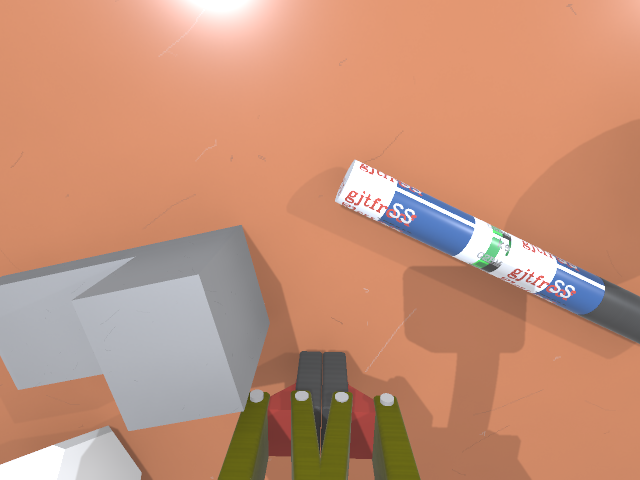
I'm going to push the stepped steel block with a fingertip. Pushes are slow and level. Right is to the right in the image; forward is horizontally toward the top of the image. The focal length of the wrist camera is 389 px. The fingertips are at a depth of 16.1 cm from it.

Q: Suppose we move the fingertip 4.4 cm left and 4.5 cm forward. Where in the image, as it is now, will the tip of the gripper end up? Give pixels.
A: [208, 271]

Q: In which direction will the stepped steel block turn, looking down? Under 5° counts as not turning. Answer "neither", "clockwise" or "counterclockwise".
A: counterclockwise

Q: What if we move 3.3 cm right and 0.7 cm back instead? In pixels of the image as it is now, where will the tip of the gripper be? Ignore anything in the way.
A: [400, 389]
